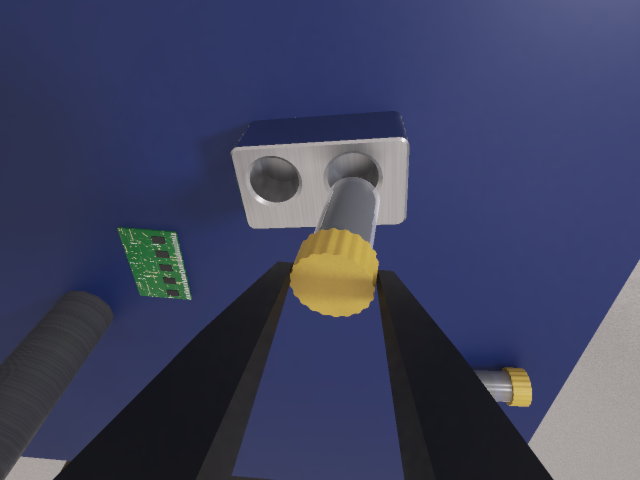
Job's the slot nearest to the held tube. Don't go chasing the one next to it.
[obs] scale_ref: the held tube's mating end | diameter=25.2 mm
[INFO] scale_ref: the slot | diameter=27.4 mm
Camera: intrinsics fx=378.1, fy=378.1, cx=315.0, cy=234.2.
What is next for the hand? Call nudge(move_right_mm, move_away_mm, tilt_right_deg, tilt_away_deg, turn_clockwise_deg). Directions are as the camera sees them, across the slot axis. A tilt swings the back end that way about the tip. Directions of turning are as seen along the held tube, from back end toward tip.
nudge(-0.8, -0.9, 7, -1, 0)
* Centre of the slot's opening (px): [352, 178]
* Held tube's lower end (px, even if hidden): [353, 198]
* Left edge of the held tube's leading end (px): [331, 197]
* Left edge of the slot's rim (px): [327, 178]
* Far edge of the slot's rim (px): [352, 201]
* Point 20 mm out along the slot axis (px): [352, 197]
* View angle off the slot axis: 27°
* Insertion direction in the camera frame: [0.09, -0.58, 0.81]
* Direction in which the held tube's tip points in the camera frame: [0.21, -0.59, 0.78]
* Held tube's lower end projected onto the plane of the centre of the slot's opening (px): [354, 180]
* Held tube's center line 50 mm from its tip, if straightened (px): [352, 265]
